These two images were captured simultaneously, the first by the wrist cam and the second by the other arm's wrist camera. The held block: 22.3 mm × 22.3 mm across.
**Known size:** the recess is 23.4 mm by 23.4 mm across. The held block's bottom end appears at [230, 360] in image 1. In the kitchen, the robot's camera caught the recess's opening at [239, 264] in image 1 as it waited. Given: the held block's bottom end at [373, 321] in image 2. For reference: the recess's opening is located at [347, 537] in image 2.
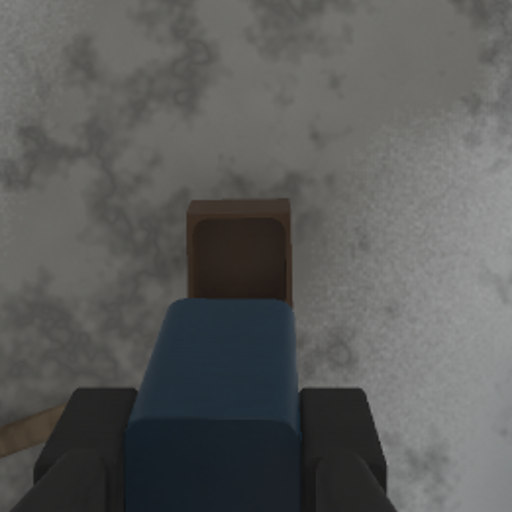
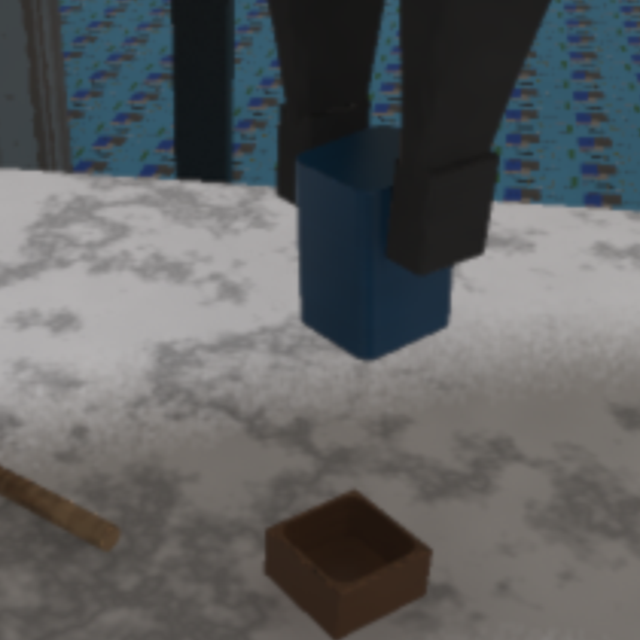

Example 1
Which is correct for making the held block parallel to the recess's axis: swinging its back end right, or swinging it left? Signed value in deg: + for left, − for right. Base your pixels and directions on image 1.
-1

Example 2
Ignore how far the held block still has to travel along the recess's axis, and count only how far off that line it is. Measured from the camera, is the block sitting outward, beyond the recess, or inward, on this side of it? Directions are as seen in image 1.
Inward

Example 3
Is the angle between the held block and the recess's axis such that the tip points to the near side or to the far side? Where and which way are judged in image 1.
Near side

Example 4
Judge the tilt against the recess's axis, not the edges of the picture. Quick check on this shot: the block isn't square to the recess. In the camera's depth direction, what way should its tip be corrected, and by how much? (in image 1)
Away from the camera, 4°
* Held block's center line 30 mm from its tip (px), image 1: [214, 481]
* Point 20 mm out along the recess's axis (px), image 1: [236, 292]
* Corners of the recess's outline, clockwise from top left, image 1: [192, 219], [285, 217], [286, 310], [193, 311]
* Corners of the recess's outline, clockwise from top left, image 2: [275, 528], [354, 492], [423, 547], [340, 587]
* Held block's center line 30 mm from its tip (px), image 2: [375, 177]
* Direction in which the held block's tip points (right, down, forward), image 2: [0.13, 0.78, 0.61]
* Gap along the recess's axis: 56.1 mm
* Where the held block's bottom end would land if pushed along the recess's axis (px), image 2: [351, 536]
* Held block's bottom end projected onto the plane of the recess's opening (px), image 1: [239, 260]
